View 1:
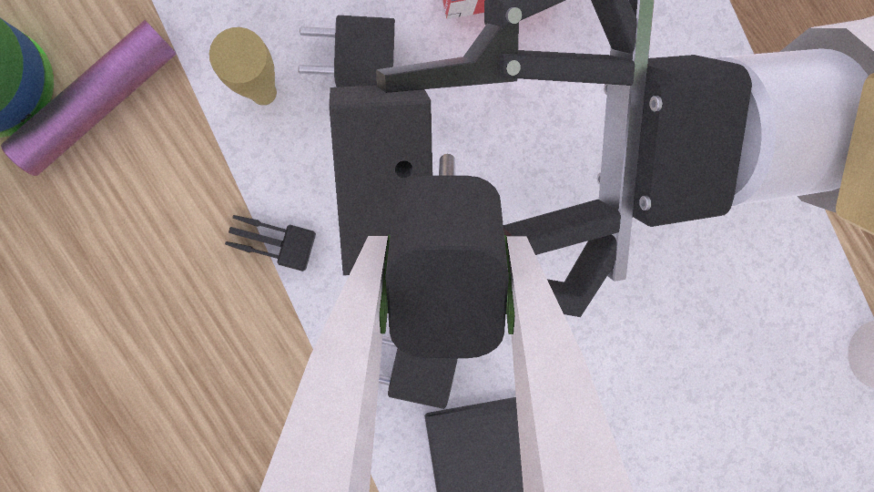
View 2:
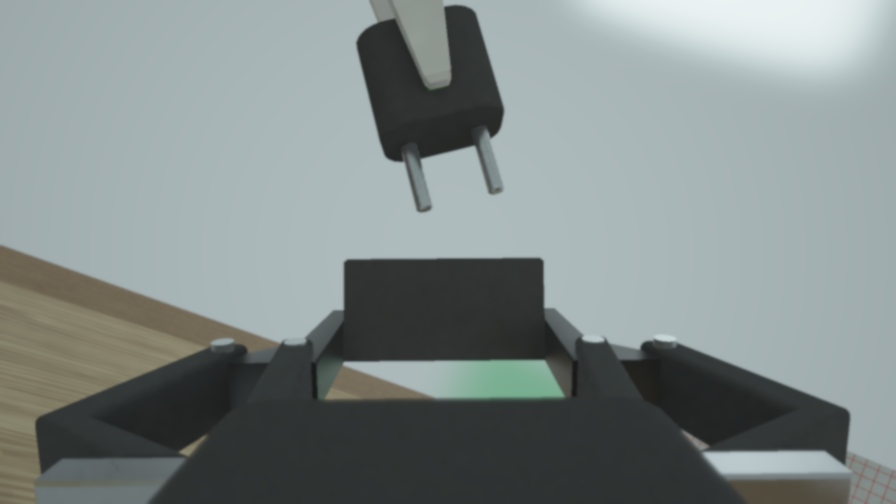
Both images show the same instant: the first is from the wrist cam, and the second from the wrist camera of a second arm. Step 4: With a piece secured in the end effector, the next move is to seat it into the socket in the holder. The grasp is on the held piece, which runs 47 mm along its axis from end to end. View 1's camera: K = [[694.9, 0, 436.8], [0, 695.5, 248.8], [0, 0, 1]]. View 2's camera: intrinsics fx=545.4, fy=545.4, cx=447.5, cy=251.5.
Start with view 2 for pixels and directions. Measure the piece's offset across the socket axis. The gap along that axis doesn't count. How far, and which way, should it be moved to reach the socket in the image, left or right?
7 mm left
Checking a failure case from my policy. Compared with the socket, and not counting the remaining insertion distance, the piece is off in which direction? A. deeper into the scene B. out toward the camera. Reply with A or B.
B
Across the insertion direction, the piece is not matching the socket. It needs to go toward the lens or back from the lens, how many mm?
Back from the lens, 10 mm.
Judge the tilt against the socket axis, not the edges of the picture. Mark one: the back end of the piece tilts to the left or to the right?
left
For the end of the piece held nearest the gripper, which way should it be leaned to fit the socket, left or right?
right
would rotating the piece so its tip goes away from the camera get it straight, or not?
yes
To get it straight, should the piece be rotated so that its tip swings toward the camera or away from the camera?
Away from the camera
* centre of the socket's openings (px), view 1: (405, 200)
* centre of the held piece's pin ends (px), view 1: (447, 190)
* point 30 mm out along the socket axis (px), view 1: (415, 240)
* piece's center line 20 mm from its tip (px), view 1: (447, 234)
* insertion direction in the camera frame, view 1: [-0.13, -0.40, 0.91]
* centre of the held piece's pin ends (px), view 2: (461, 201)
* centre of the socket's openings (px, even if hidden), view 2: (433, 259)
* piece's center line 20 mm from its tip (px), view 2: (441, 130)
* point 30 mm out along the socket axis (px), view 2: (432, 151)
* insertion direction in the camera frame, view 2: [0.01, 1.00, -0.05]
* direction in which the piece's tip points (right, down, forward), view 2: [0.25, 0.95, -0.19]
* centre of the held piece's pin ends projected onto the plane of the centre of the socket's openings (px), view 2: (461, 257)
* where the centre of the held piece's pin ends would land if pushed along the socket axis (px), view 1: (440, 174)
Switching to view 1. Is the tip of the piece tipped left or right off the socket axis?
right
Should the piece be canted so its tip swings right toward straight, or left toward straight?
Left
